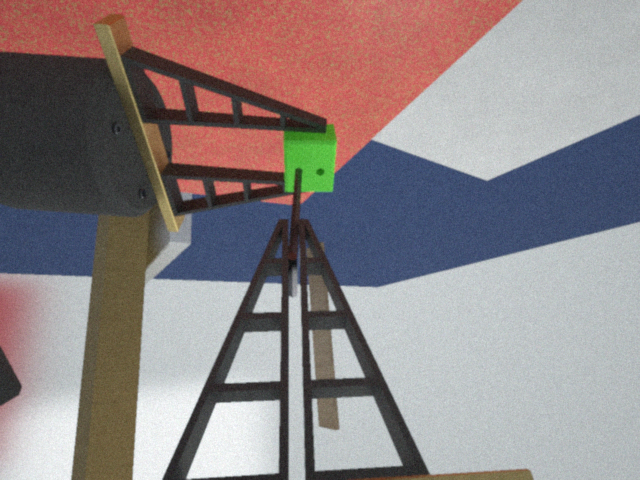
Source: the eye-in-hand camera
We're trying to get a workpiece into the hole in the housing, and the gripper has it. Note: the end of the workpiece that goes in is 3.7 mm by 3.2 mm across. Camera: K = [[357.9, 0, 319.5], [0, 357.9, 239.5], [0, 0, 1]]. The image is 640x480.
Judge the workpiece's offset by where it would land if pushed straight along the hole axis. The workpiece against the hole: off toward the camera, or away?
toward the camera
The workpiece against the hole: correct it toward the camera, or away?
away
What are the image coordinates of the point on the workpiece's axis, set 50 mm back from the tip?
[293, 251]
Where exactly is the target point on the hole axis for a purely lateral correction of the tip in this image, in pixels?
[320, 176]
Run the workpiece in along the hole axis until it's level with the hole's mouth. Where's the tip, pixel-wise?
[298, 166]
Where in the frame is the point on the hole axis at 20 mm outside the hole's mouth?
[323, 199]
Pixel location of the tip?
[298, 170]
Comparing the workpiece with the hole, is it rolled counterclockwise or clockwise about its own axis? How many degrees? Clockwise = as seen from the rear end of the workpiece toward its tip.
Unclear from this view: probably between 21° clockwise and 15° counterclockwise. I'd look again from closer, or from another side.
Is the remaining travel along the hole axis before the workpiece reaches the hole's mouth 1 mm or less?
No
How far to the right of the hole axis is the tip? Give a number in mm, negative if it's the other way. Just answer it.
-10
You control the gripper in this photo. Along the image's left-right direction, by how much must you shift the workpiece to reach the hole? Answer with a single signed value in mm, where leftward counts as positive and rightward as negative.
-10 mm
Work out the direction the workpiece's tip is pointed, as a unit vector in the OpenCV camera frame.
[0.00, -0.70, 0.72]
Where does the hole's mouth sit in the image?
[320, 172]
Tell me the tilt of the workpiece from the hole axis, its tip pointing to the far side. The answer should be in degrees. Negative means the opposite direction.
2
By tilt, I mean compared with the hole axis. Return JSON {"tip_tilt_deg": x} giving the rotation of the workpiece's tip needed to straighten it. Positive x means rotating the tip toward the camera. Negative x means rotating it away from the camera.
{"tip_tilt_deg": 2}
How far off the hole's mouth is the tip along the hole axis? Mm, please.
4 mm
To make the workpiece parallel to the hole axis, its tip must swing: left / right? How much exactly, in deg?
Left, 3°
